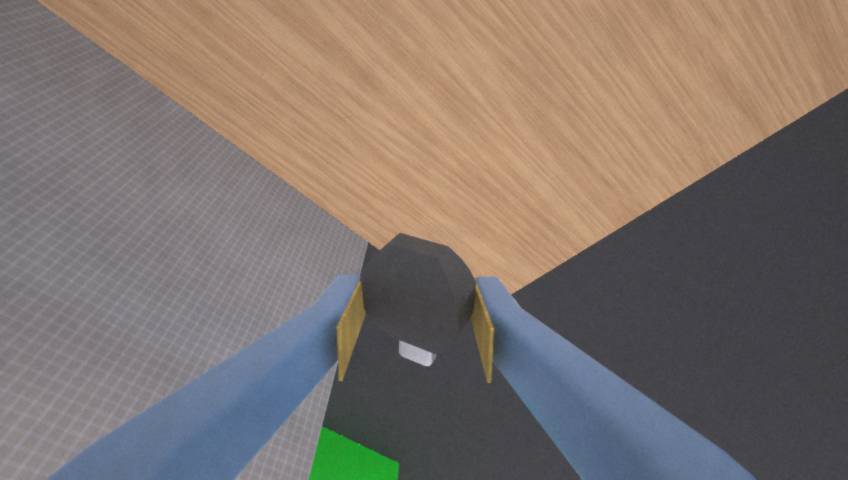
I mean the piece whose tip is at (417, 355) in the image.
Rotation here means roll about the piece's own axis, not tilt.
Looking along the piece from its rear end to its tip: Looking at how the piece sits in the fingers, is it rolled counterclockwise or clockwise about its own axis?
Clockwise
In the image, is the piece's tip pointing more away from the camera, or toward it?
Away
